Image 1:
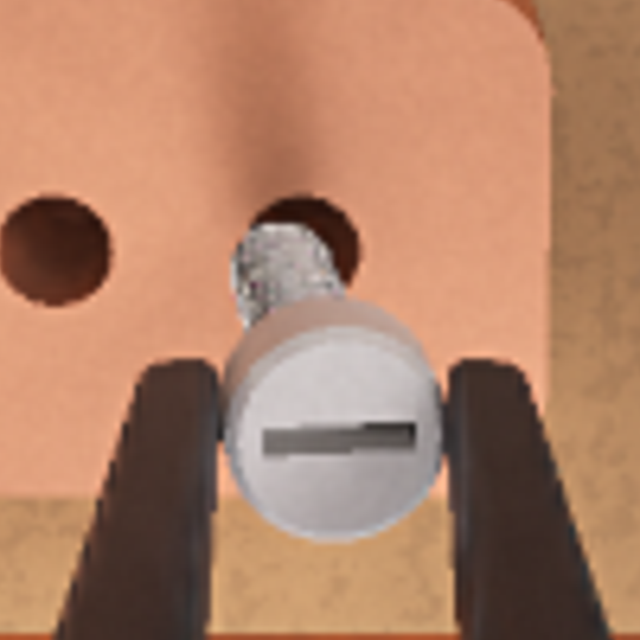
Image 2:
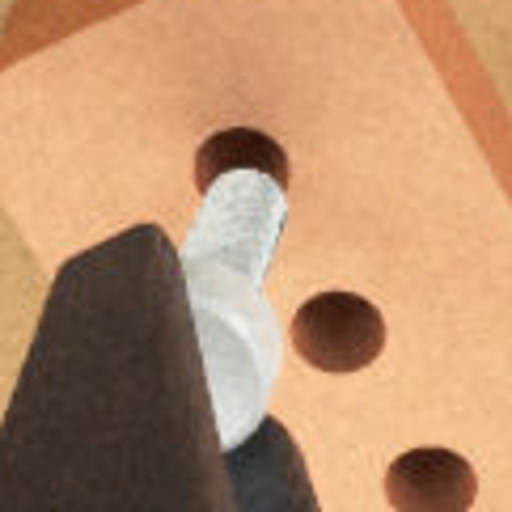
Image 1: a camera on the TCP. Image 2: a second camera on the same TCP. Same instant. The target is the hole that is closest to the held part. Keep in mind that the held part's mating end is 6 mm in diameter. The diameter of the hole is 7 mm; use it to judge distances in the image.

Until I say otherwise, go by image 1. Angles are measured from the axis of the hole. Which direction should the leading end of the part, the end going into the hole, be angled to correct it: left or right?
right

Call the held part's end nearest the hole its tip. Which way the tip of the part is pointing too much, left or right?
It points too much to the left.

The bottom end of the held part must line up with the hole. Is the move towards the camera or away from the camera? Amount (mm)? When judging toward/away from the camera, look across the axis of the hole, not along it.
0.0 mm

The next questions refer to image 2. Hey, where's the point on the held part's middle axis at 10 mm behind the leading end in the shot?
(222, 265)

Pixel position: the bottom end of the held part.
(246, 207)

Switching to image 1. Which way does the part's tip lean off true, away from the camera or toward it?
Away

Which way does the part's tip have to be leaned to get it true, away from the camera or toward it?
Toward

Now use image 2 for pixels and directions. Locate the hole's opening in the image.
(241, 171)

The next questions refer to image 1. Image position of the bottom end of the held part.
(279, 268)

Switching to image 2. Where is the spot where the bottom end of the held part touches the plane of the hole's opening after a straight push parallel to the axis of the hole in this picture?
(249, 186)

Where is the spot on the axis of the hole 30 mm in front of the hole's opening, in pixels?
(209, 401)

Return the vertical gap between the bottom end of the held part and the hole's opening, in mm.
3.1

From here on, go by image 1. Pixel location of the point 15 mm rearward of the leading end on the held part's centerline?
(310, 356)

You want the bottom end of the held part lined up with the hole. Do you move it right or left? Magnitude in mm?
1.3 mm right

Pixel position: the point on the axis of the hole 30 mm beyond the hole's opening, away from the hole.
(296, 462)

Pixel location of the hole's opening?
(302, 251)

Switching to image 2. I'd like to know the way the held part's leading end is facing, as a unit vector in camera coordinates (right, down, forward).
[0.18, -0.30, 0.94]

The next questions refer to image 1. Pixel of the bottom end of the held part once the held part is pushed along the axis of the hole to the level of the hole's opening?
(279, 250)

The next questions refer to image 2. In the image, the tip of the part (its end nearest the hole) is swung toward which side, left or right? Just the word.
right

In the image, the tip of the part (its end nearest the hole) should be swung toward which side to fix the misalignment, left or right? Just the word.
left
